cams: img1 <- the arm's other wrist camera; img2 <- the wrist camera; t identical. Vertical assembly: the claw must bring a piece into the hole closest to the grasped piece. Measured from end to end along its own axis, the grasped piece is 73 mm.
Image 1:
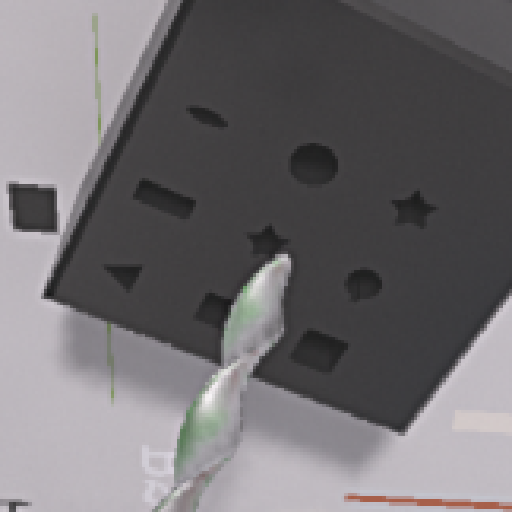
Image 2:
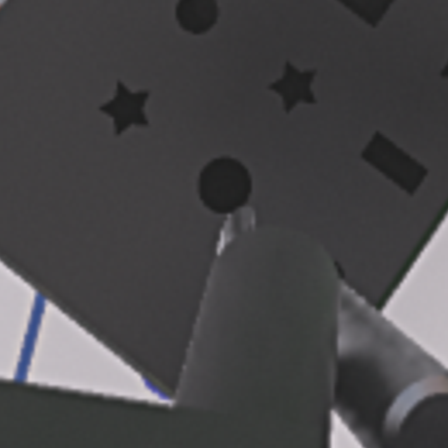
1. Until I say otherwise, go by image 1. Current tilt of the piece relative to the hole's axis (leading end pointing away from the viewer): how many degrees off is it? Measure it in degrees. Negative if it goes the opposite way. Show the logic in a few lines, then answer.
Leading end at [277, 271]
30 mm back along its center line: [196, 471]
If it were straight, that would be at [259, 453]
The difference has a component of 29.9 px away from the viewer
At about 6.92 px/mm, that's 29.9 / 6.92 = 4.3 mm
Its tail end leans asin(4.3 / 30) = 8° that way, so its leading end points toward the viewer
Answer: -8

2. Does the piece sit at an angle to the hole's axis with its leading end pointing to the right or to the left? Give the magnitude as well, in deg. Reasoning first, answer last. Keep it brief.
Leading end at [277, 271]
30 mm back along its center line: [196, 471]
If it were straight, that would be at [259, 453]
The difference has a component of 63.2 px to the left
At about 9.94 px/mm, that's 63.2 / 9.94 = 6.4 mm
Its tail end leans asin(6.4 / 30) = 12° that way, so its leading end points to the right
Answer: right, 12°
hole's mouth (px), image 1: [313, 165]
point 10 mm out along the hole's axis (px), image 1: [310, 206]
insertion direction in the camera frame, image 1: [-0.03, -0.61, 0.79]
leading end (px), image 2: [236, 236]
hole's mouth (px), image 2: [224, 185]
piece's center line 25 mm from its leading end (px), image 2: [279, 280]
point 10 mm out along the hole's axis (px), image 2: [216, 204]
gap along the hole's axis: 23.6 mm
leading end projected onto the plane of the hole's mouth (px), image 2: [252, 187]
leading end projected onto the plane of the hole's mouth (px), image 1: [287, 166]
